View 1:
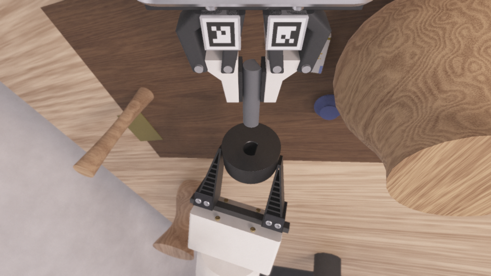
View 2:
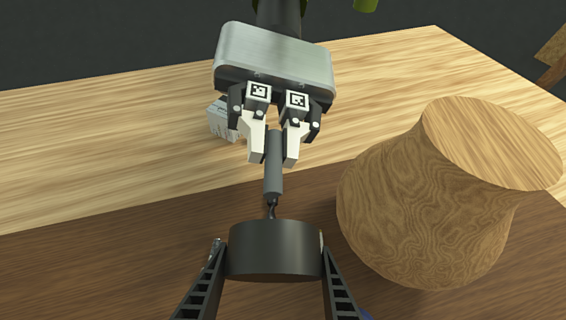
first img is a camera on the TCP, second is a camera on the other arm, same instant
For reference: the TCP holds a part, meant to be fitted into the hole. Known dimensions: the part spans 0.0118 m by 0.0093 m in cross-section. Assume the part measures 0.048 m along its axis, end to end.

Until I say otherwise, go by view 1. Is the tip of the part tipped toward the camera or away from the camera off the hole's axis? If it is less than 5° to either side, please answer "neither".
neither

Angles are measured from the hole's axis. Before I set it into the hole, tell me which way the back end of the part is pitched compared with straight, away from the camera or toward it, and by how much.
Away from the camera by 2°

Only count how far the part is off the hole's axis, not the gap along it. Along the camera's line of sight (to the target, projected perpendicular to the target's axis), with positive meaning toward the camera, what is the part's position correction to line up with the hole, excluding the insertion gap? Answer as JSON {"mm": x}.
{"mm": 8.1}

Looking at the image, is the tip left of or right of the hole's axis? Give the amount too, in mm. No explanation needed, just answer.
left, 0.7 mm

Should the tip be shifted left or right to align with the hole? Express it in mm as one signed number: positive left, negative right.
-0.7

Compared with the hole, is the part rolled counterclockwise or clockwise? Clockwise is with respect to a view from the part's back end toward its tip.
counterclockwise

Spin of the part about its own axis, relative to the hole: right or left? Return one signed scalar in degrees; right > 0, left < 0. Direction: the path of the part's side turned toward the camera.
40

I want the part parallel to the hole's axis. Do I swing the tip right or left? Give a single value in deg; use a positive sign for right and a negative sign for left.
0
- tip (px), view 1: (251, 121)
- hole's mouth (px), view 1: (251, 148)
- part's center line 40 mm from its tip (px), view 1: (252, 76)
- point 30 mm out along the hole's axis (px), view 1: (252, 123)
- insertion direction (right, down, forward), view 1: [0.00, 0.58, 0.81]
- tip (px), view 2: (272, 196)
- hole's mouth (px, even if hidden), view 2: (276, 231)
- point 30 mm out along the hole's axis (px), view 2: (277, 178)
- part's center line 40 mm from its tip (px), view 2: (273, 142)
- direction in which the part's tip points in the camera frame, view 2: [0.01, 0.83, -0.56]
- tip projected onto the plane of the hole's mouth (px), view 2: (271, 234)
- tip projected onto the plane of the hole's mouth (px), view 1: (250, 139)
